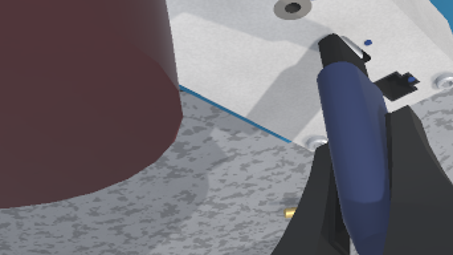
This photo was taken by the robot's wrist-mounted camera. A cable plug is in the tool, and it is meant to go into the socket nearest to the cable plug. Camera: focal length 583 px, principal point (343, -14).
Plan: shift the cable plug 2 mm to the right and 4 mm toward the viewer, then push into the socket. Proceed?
Not yet. That move goes the wrong way. Swing the cable plug's rear end 11 degrees away from the viewer, pivoting on its leading end. Shift the cable plug 2 mm to the right and 4 mm away from the viewer. Then push it straight in.
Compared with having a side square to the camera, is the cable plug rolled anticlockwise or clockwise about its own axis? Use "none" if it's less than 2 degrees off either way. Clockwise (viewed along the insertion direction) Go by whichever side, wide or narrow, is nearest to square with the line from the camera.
anticlockwise
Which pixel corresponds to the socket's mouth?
(349, 51)
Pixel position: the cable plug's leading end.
(341, 53)
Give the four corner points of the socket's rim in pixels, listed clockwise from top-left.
(323, 44), (343, 34), (373, 58), (355, 68)
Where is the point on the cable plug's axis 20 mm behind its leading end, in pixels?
(356, 113)
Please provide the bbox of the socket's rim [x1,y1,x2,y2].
[323, 34, 373, 68]
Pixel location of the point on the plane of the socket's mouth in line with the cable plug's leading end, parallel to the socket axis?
(339, 45)
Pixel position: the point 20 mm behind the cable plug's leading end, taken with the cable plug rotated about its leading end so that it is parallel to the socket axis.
(357, 123)
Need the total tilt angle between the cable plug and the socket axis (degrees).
11 degrees
